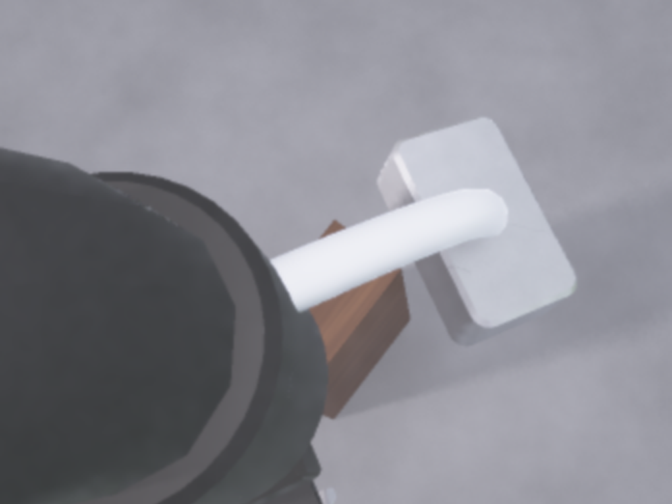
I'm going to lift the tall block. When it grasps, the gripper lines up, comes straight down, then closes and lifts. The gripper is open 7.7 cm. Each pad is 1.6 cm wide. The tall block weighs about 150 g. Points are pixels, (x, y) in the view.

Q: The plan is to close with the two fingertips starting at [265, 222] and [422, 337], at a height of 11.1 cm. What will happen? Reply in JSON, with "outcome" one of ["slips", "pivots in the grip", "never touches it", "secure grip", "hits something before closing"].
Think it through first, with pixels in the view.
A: Way in: clear.
The fingers overlap it by 0.6 cm from their tips.
Width at the pads: 3.2 cm
Once gripped, the pads press on it head-on.
Weight: about 150 g
Center of mass: [334, 332], 1.6 cm horizontally from the middle of where it's gripped
The pads can hold that.
Answer: {"outcome": "secure grip"}
